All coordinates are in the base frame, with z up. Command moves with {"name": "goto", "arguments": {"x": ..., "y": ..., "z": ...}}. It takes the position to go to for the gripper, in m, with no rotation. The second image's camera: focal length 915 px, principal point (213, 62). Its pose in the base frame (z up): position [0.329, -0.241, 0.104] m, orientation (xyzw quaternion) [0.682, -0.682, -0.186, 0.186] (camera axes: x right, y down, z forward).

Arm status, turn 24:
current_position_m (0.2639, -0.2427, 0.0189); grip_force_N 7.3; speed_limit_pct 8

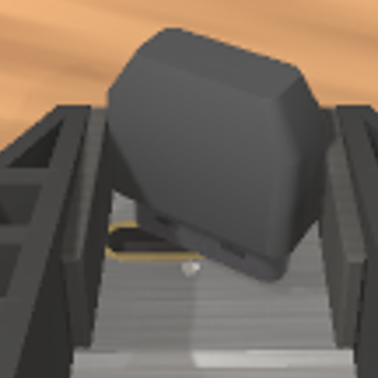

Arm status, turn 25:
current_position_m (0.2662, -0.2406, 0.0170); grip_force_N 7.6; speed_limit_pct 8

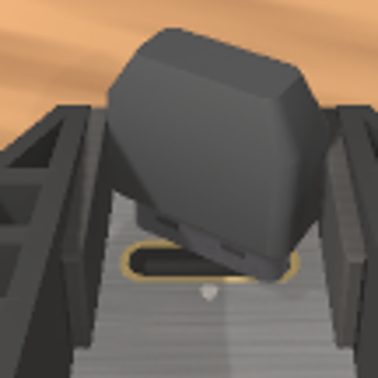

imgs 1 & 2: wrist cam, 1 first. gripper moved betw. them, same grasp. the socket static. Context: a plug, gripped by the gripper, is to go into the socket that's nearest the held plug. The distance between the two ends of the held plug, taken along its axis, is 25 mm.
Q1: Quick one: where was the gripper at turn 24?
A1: (0.2639, -0.2427, 0.0189)

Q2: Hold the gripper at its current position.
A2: {"name": "goto", "arguments": {"x": 0.2662, "y": -0.2406, "z": 0.0170}}

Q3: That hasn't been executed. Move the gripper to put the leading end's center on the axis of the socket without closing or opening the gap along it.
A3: {"name": "goto", "arguments": {"x": 0.2662, "y": -0.2406, "z": 0.0139}}
